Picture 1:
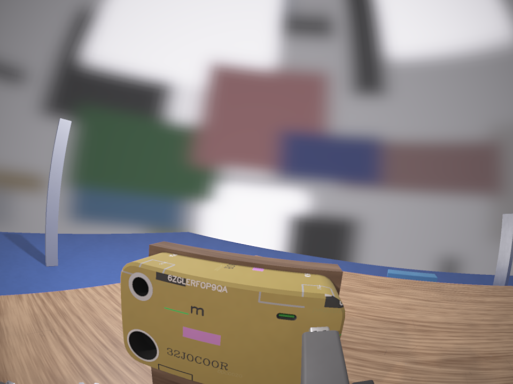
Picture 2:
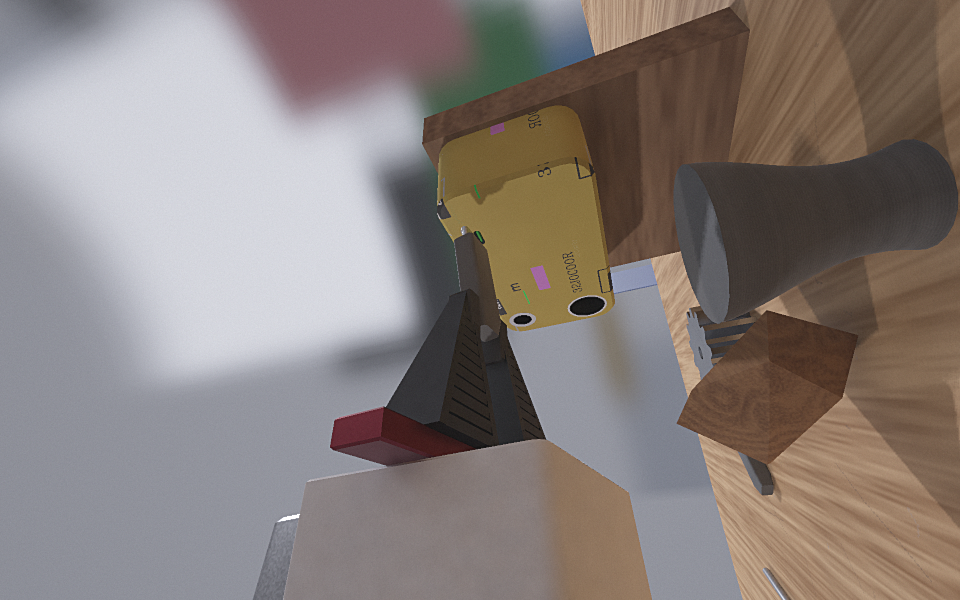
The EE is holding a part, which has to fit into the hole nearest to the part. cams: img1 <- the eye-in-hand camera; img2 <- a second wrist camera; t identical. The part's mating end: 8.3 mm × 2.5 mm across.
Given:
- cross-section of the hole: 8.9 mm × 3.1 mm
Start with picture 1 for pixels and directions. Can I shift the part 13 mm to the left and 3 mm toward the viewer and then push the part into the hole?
No. Tilt the part's rear end 6° toward the viewer, pivoting on its tip. Twist it 9° clockwise, as seen from its rear end. Then make that move, and slide it straight in.
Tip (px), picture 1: [319, 329]
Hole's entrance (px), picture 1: [286, 316]
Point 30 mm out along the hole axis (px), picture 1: [282, 353]
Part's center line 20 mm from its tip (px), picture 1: [322, 360]
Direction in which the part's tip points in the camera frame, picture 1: [0.17, -0.04, 0.99]
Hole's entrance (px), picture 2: [479, 237]
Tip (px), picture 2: [468, 232]
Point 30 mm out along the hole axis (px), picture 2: [481, 295]
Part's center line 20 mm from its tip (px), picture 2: [475, 271]
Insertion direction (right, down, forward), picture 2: [-0.03, -0.82, 0.57]
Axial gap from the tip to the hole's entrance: 9 mm
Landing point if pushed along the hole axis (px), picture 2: [468, 215]
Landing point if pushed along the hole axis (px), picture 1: [317, 320]

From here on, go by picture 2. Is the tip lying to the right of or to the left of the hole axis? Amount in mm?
Left, 4 mm
